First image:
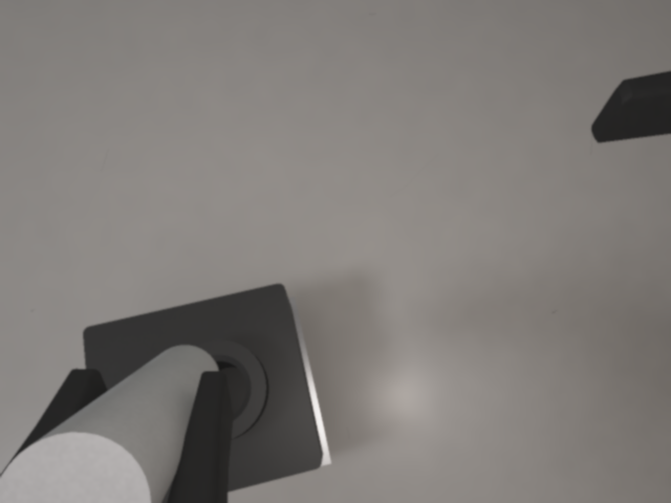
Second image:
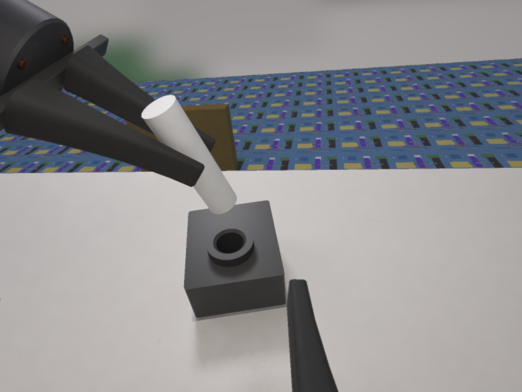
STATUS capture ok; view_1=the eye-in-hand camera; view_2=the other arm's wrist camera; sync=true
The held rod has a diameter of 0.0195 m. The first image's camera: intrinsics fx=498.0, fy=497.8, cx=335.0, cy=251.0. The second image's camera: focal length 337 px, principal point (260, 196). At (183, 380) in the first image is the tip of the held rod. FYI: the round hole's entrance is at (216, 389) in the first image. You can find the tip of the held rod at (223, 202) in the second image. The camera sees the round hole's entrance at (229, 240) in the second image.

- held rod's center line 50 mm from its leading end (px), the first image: (129, 442)
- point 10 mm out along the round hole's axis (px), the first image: (209, 388)
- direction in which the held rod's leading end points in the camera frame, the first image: [-0.11, 0.04, 0.99]
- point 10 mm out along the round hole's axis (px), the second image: (227, 231)
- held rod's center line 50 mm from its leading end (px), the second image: (183, 143)
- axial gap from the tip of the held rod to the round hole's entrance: 36 mm
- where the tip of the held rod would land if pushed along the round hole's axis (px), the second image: (230, 239)
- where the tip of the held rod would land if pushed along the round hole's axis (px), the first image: (212, 387)
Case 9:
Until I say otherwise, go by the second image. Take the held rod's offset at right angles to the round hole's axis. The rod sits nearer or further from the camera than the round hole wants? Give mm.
Further, 1 mm.
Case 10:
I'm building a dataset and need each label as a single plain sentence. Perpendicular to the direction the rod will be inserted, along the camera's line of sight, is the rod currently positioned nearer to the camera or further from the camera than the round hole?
It is positioned further from the camera.
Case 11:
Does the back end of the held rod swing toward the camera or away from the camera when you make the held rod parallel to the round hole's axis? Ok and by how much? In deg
0 deg
